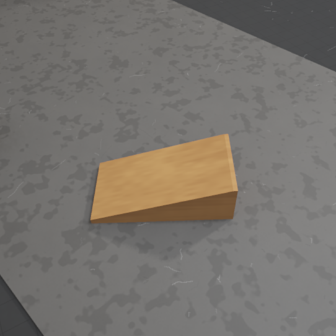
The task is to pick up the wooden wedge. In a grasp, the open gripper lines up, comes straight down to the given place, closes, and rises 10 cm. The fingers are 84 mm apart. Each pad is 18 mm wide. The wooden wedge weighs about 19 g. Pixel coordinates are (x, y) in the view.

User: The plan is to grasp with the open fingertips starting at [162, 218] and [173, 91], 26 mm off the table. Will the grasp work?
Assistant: No.
